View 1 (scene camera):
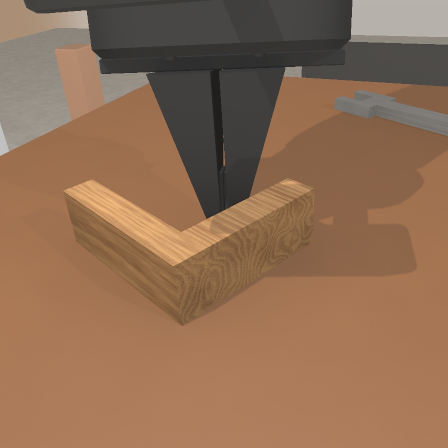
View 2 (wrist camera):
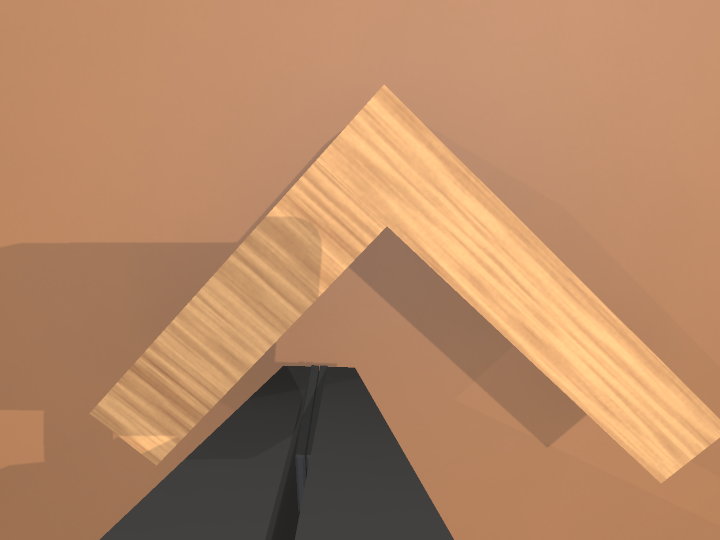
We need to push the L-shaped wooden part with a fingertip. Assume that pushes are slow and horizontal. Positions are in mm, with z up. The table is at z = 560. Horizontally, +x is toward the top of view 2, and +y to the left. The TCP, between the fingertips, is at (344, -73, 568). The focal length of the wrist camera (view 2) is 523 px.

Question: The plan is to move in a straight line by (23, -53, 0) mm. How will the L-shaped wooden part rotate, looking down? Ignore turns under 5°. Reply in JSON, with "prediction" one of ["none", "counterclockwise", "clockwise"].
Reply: {"prediction": "counterclockwise"}

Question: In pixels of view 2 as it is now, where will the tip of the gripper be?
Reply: (575, 291)
